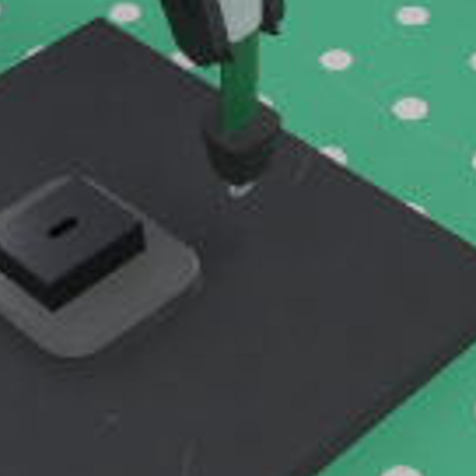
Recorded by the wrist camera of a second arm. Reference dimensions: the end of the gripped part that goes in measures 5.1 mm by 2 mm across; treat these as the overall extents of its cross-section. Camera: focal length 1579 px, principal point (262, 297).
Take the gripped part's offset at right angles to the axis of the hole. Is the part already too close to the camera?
No
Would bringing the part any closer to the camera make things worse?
No
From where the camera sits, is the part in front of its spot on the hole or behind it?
behind
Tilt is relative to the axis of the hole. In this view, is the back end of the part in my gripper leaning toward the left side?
No
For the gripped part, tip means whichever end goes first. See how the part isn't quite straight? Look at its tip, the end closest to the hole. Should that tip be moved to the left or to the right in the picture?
Right
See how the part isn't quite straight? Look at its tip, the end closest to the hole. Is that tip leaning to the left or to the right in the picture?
Left
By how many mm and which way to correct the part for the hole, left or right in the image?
28.3 mm left
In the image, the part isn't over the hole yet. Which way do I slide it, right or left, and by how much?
Left, 28.3 mm
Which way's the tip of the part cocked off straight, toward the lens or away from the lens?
Away
